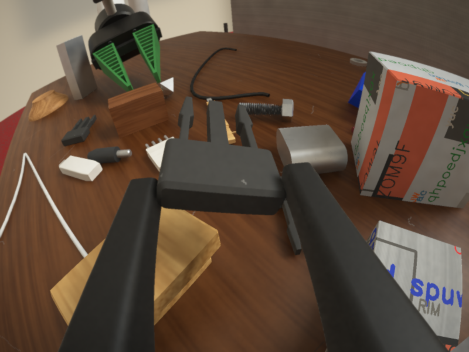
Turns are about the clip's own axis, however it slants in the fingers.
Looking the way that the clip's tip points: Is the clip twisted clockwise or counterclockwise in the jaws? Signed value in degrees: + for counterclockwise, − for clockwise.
-15

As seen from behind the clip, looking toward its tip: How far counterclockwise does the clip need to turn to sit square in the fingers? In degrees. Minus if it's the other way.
15

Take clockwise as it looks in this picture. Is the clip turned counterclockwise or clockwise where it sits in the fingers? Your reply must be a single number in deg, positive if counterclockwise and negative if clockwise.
-15
